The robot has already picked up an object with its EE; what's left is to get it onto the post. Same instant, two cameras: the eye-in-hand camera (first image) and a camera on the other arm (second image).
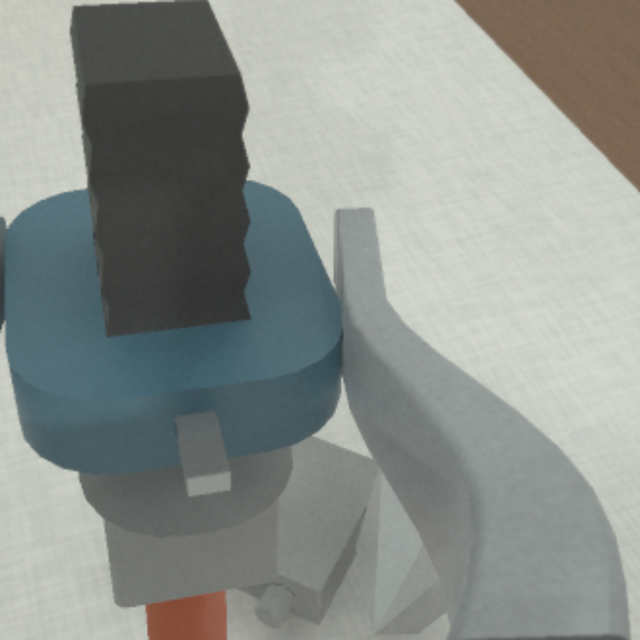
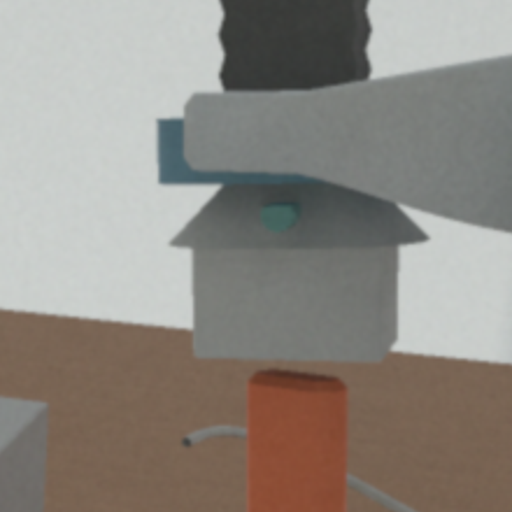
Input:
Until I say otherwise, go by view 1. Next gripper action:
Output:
Twist the object 24 degrees clockwise, as seen from its rear end. Then slide it straight on.

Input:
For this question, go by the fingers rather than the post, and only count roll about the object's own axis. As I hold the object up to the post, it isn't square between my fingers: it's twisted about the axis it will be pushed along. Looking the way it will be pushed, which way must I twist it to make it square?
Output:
Clockwise

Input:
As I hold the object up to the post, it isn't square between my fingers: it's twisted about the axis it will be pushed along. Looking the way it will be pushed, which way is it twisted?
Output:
Counterclockwise
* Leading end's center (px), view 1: (182, 505)
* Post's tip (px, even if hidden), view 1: (184, 528)
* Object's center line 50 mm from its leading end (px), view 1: (160, 162)
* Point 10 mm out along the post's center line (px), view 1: (182, 474)
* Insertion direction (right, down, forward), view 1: [-0.05, 0.81, 0.59]
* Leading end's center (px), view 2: (296, 349)
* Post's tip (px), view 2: (296, 375)
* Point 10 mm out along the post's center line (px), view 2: (297, 313)
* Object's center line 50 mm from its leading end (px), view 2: (296, 21)
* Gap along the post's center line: 4 mm
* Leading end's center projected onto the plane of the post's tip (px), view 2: (296, 375)
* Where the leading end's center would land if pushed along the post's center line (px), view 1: (183, 528)

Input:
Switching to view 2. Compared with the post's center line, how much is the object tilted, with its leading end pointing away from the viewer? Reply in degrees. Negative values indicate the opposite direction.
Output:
1
